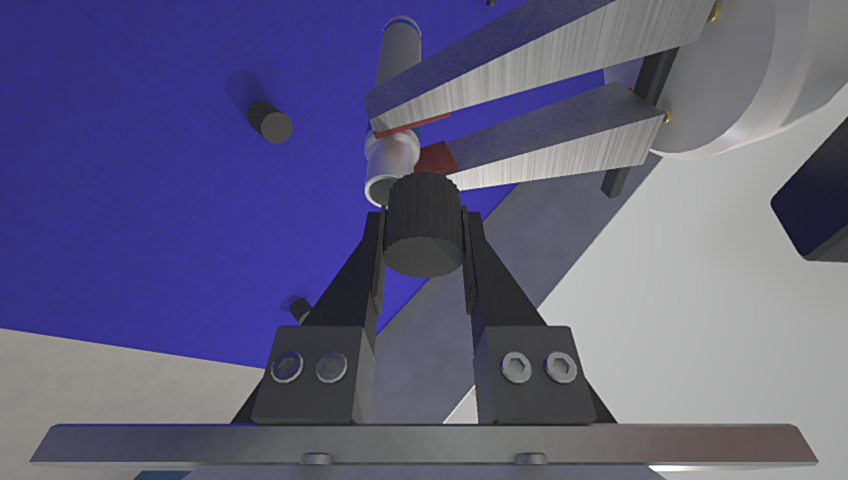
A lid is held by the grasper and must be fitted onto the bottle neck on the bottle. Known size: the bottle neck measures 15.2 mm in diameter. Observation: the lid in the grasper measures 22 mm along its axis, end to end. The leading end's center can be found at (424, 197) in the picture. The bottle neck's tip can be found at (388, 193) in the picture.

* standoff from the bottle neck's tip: 1.7 mm
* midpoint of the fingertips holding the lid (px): (424, 216)
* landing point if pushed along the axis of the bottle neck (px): (424, 193)
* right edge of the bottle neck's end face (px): (412, 194)
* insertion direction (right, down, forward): [0.00, -0.82, 0.58]
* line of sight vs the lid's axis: 48°
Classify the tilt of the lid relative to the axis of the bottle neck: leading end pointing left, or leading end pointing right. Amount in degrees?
1° right
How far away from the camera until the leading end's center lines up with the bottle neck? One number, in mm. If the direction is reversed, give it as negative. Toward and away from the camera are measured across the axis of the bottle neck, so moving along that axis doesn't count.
0.9
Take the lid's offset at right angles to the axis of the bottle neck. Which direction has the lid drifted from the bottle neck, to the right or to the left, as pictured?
It has drifted to the right.
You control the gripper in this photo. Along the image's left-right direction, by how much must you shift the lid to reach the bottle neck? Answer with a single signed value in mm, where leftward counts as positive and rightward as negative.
+11.2 mm
